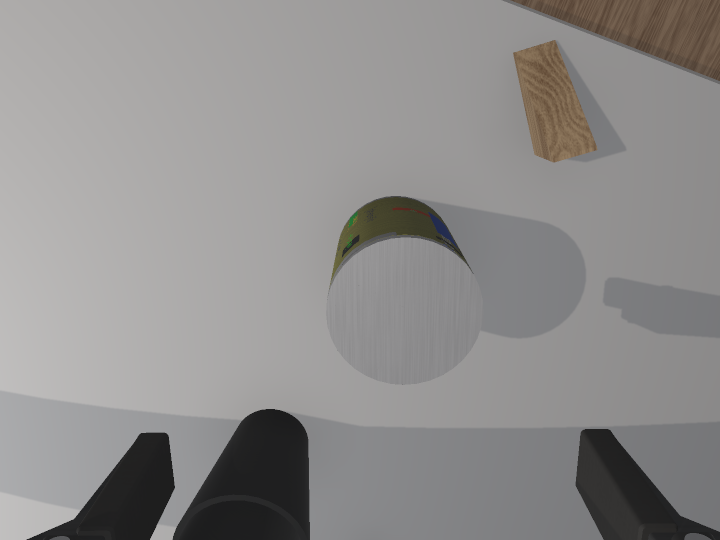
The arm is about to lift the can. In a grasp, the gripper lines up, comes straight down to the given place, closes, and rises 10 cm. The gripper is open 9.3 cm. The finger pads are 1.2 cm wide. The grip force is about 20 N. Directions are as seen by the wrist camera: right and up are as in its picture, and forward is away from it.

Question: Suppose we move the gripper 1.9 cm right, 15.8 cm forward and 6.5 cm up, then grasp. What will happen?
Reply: It slips out as the fingers close.

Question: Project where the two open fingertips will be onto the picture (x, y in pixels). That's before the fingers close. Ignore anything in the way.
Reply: [311, 226] and [501, 223]
